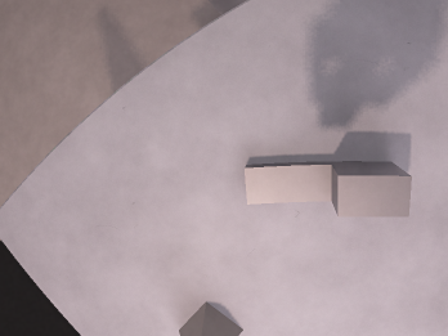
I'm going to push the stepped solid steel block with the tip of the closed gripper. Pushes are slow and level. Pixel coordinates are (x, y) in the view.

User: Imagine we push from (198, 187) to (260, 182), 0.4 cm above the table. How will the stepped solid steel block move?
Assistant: It slides along with almost no turn.
